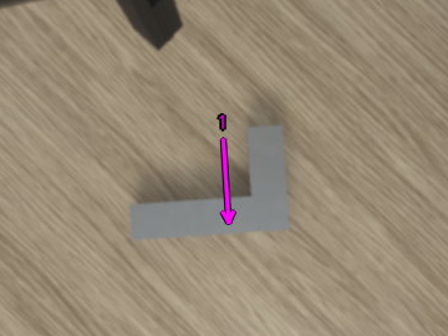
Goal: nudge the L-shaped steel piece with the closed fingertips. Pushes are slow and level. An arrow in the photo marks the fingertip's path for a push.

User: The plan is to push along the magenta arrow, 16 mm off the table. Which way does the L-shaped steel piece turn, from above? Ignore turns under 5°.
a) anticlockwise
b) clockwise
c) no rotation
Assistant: c

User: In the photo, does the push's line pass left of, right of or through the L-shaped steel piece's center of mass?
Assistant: Through it

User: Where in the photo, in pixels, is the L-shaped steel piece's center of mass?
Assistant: (227, 199)

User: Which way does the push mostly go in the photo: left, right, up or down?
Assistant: down

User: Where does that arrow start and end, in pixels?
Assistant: From (223, 139) to (228, 222)
